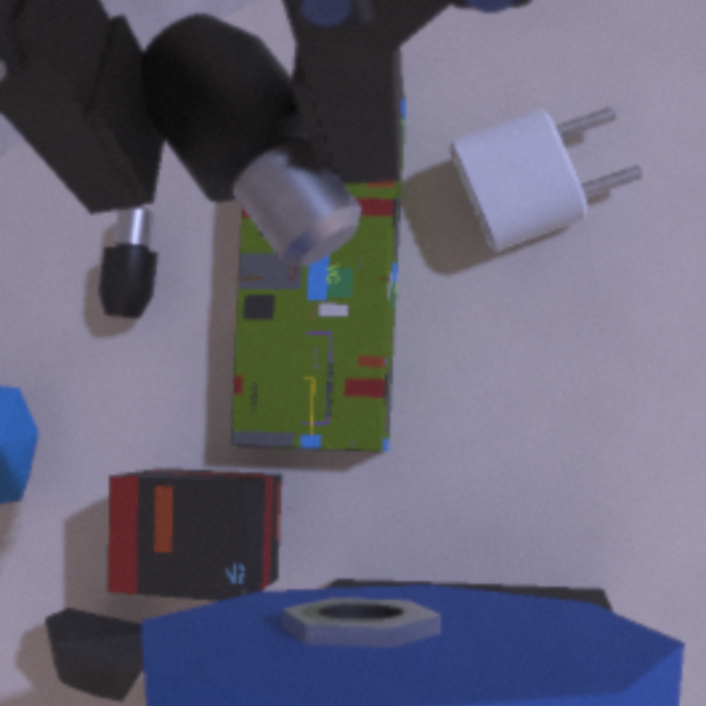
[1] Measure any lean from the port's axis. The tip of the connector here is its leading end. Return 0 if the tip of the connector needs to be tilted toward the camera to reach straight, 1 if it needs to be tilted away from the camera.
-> 1

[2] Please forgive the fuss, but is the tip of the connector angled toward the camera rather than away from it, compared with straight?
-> Yes

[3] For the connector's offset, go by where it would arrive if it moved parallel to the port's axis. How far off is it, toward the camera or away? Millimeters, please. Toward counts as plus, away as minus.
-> +13.1 mm

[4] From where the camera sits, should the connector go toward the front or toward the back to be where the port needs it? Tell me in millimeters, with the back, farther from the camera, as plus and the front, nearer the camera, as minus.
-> +13.1 mm

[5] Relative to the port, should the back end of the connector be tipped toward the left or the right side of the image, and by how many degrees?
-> Toward the right side, 35 degrees

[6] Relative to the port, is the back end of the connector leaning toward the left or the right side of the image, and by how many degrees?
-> Toward the left side, 35 degrees

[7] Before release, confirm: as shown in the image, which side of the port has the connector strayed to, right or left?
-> Left

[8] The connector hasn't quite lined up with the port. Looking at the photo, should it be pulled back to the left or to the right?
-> It should be pulled back to the right.

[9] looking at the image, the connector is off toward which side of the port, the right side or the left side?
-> the left side
